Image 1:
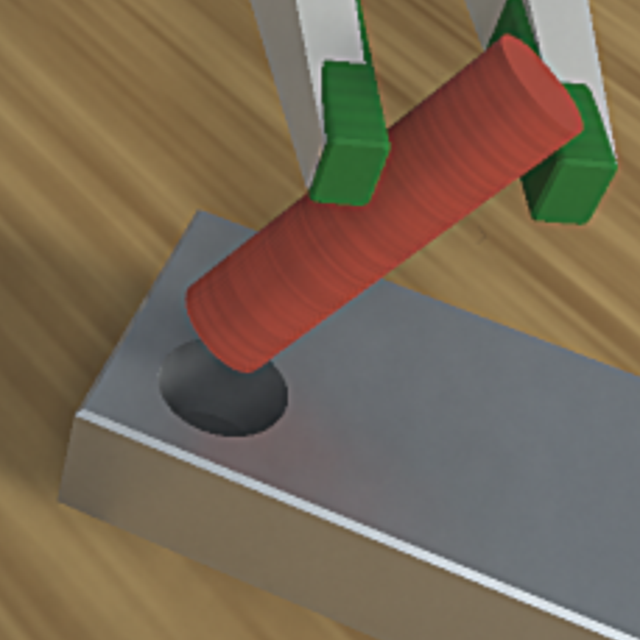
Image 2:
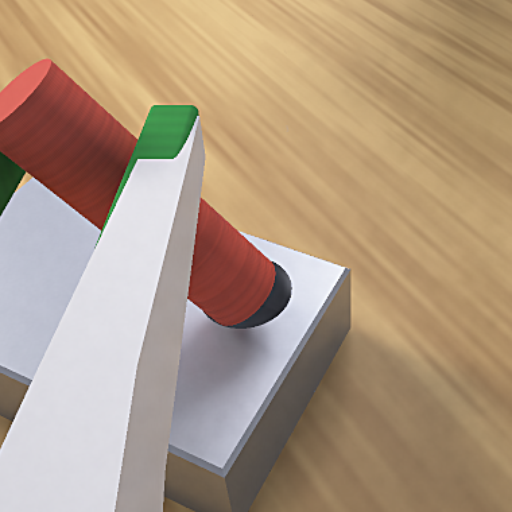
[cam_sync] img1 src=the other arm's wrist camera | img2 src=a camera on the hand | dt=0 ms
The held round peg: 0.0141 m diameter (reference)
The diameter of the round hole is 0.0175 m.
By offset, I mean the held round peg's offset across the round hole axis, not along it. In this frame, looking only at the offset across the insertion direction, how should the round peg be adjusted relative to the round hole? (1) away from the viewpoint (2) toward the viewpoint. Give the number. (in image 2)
1

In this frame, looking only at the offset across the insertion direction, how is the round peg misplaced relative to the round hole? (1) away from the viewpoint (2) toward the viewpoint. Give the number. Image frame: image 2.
2
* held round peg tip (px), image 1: [223, 327]
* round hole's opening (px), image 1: [223, 386]
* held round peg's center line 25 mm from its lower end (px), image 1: [368, 216]
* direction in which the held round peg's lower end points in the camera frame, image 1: [-0.64, 0.53, 0.55]
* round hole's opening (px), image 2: [245, 290]
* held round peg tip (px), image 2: [243, 290]
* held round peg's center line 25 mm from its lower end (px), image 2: [144, 206]
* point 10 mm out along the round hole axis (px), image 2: [240, 254]
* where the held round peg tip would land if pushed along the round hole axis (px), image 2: [246, 312]
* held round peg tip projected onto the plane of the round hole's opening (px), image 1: [214, 358]

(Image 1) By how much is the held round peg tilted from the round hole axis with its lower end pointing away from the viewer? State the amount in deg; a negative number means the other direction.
-12

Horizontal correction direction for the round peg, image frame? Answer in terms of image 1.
right

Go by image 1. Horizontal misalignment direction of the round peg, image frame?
left

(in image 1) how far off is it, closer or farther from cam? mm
farther, 5 mm

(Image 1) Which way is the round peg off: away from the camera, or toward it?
away
